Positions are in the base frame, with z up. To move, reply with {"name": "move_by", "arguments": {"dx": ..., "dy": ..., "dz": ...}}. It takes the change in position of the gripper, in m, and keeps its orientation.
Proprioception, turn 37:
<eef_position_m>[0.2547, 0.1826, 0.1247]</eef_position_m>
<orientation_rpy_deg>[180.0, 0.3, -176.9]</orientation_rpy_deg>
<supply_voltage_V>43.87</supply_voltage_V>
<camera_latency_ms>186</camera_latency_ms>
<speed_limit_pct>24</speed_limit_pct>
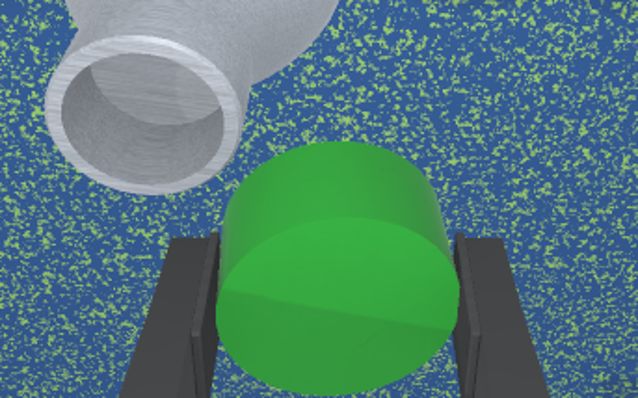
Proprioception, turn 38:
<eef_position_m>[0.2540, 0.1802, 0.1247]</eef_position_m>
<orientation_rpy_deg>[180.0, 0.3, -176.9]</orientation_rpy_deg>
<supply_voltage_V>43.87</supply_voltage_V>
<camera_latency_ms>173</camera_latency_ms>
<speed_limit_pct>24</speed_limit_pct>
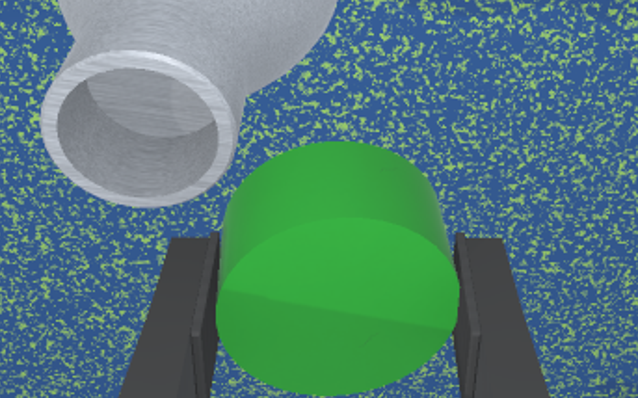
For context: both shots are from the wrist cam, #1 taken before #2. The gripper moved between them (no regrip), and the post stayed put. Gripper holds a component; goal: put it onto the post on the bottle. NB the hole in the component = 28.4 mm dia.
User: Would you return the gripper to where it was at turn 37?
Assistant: {"name": "move_by", "arguments": {"dx": 0.0007, "dy": 0.0024, "dz": 0.0000}}
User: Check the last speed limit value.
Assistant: 24%
